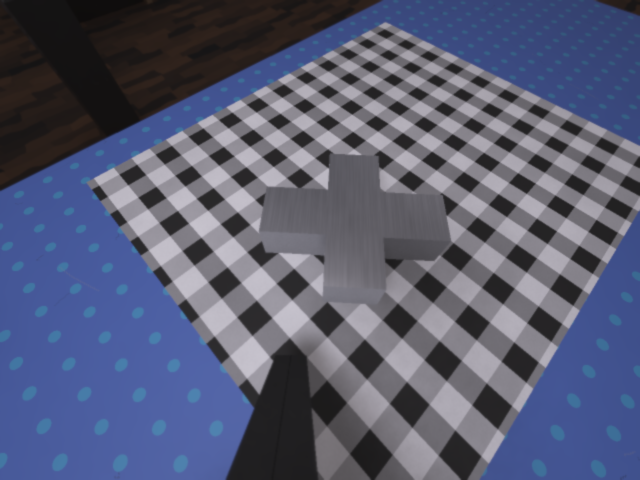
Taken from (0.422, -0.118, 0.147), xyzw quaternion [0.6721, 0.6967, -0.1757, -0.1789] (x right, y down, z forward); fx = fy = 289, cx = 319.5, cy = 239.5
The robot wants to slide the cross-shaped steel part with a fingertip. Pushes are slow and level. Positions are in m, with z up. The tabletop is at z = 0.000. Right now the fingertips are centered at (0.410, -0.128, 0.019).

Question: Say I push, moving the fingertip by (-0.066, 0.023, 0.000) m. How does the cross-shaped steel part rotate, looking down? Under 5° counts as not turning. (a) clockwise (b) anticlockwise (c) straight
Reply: c

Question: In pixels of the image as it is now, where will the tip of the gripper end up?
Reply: (347, 229)

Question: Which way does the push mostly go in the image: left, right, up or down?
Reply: up

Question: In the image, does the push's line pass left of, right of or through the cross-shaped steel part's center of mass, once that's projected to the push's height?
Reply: Through it
